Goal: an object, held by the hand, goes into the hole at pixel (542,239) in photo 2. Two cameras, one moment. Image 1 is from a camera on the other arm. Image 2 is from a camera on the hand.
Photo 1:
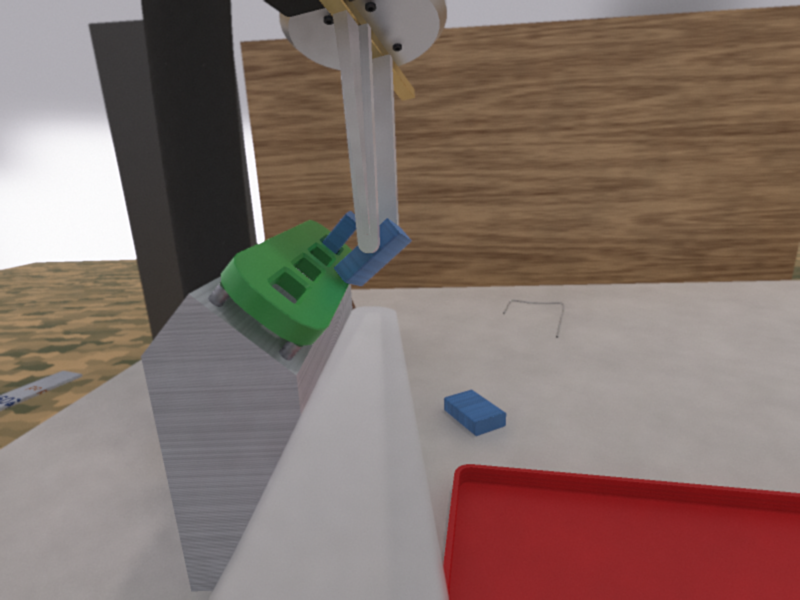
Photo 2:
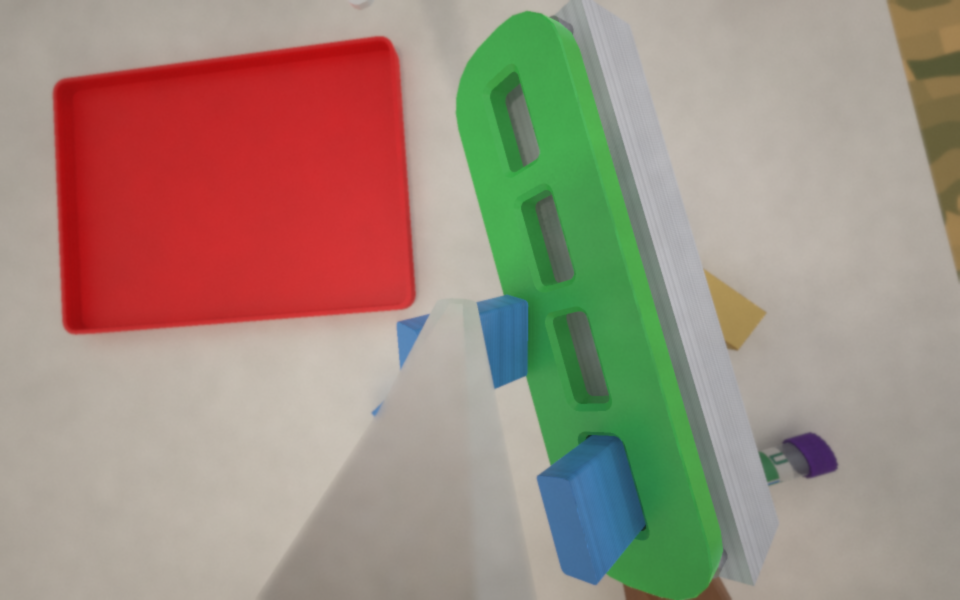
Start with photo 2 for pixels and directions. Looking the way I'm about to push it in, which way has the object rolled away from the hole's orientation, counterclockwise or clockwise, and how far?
Clockwise, 23.7°.
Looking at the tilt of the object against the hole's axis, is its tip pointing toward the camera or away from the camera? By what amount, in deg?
6.5 degrees toward
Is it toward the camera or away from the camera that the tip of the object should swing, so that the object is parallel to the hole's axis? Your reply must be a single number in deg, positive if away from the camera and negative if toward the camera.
6.5
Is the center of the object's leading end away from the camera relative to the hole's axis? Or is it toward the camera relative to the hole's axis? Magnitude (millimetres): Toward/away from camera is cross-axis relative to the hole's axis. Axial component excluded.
15.4 mm away
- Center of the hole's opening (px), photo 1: [309, 266]
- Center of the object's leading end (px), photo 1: [348, 277]
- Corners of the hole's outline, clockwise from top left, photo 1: [292, 264], [305, 254], [324, 269], [313, 281]
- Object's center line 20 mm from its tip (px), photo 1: [378, 250]
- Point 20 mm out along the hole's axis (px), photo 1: [338, 231]
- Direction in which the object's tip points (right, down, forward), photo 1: [-0.74, 0.65, 0.18]
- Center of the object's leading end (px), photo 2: [516, 335]
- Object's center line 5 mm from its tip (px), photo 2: [502, 339]
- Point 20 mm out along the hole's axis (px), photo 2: [488, 244]
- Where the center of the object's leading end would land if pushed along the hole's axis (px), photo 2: [519, 334]
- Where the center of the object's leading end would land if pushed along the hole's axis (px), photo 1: [346, 279]
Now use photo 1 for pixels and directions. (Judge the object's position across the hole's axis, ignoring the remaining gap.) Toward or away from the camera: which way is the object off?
Away from the camera
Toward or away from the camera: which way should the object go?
Toward the camera
